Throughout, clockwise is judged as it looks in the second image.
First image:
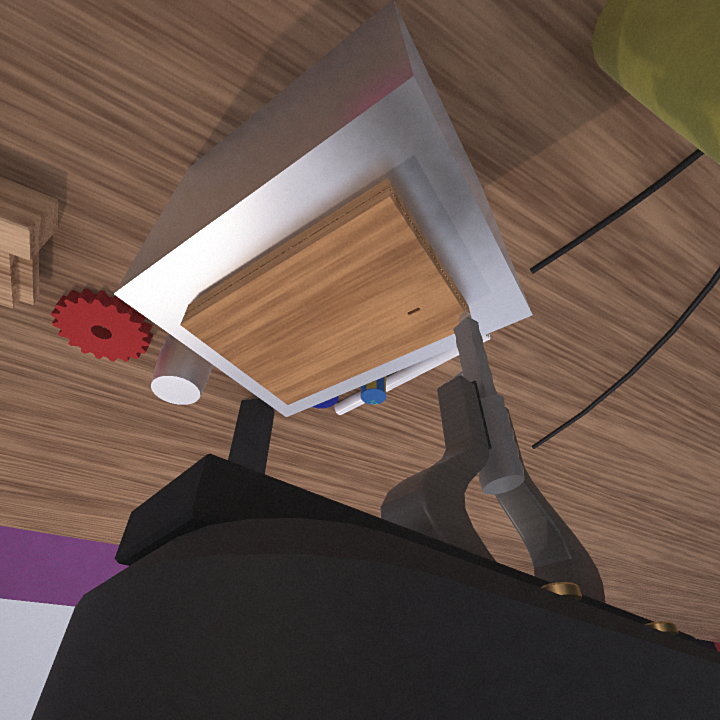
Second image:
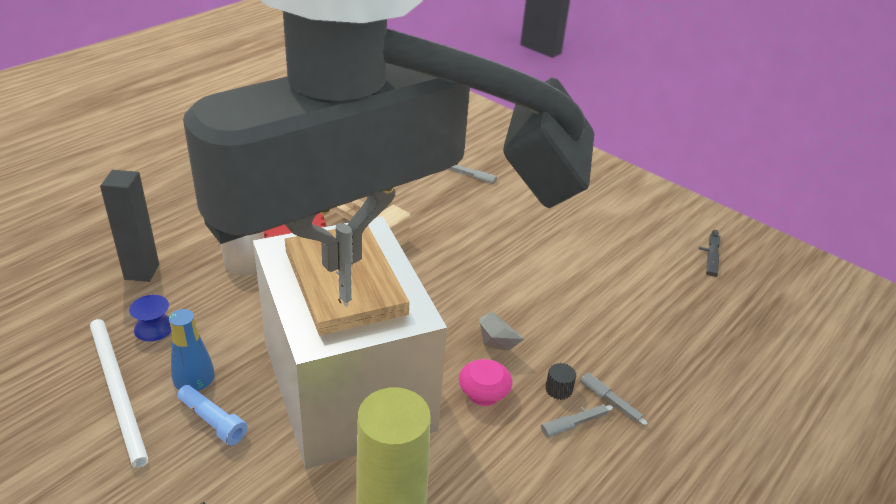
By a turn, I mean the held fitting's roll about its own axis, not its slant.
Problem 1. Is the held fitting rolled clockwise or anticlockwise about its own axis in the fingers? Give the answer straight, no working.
Anticlockwise

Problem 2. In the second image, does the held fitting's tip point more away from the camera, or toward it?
Away
